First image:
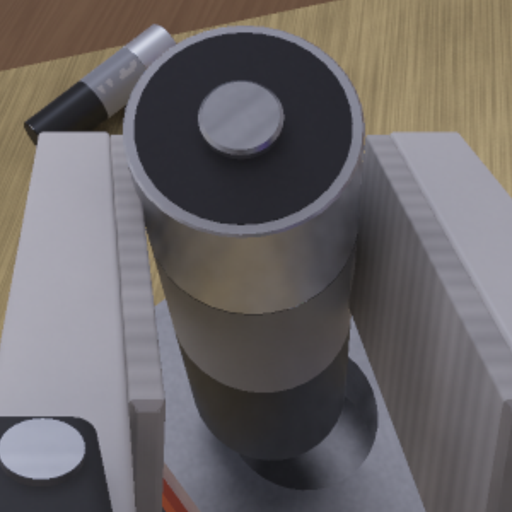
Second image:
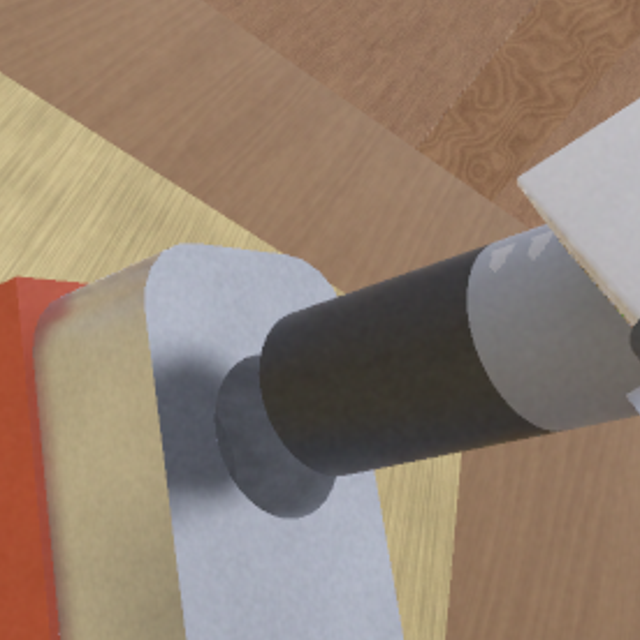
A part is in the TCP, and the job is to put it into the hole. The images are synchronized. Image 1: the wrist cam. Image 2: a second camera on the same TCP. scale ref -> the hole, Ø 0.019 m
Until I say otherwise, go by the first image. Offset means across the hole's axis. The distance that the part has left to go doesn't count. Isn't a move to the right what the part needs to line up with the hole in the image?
Yes
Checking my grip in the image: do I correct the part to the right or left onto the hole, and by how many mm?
Right, 3.7 mm
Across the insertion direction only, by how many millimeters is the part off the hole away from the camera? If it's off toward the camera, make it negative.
+0.8 mm
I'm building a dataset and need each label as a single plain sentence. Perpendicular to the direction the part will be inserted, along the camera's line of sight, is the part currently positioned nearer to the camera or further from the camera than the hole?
It is positioned further from the camera.
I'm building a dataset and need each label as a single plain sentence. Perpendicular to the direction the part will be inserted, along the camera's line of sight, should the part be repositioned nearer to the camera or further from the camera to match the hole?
It should be repositioned nearer to the camera.
